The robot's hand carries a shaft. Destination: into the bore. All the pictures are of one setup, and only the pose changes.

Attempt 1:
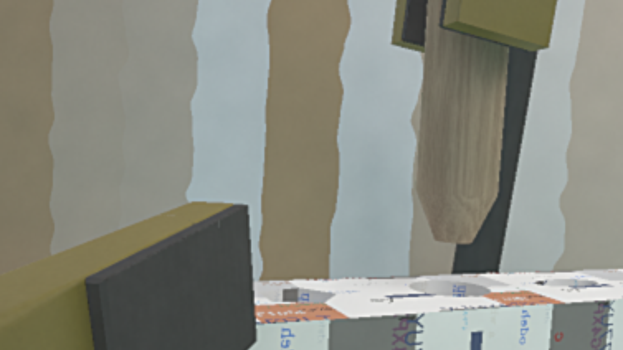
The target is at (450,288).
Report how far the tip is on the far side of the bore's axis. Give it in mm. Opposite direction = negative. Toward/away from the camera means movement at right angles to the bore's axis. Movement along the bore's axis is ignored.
0.0

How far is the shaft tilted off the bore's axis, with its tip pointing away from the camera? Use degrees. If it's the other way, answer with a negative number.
0

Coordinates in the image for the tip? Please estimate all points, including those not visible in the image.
(453,241)

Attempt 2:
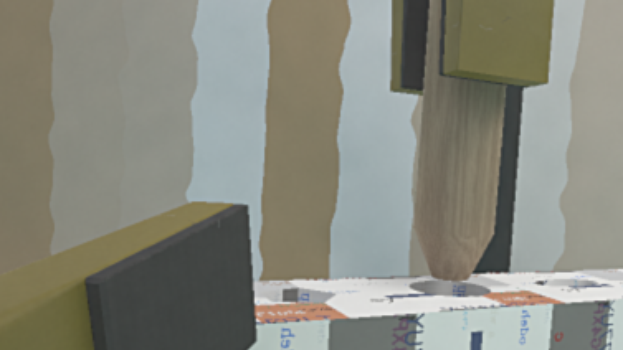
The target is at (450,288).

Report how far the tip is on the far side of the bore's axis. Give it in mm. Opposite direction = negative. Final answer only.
2.5

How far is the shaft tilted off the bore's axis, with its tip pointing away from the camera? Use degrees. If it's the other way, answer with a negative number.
0

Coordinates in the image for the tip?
(450,277)

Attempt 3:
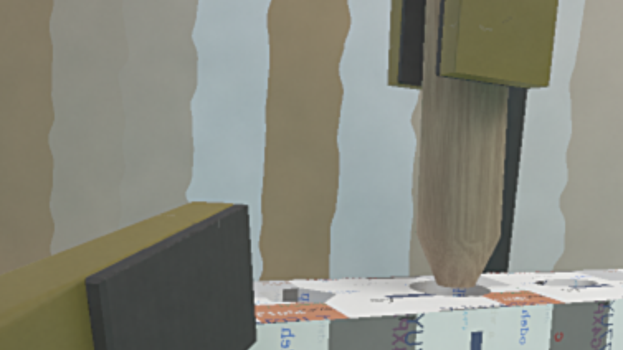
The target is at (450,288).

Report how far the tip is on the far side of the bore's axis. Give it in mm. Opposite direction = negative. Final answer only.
-5.1

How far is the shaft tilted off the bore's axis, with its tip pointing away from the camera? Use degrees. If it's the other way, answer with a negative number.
-1

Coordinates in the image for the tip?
(455,284)

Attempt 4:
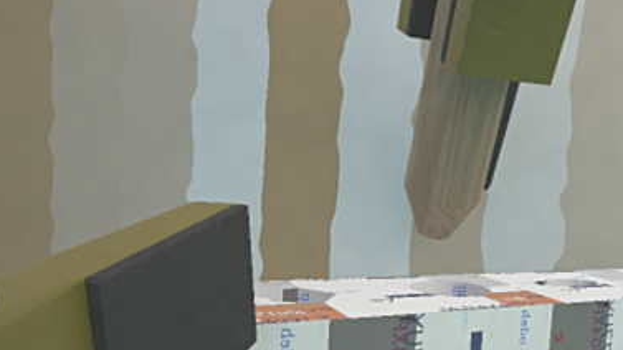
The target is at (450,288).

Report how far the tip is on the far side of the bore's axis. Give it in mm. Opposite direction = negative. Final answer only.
12.6

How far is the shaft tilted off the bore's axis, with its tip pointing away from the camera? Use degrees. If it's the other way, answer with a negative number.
20

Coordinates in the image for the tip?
(434,231)

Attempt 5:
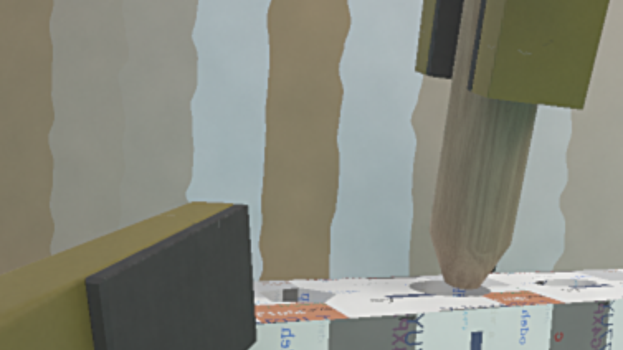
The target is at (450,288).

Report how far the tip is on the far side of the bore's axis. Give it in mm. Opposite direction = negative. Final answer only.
-1.7

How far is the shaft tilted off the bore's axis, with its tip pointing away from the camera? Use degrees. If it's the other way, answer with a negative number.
11

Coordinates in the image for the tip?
(462,282)
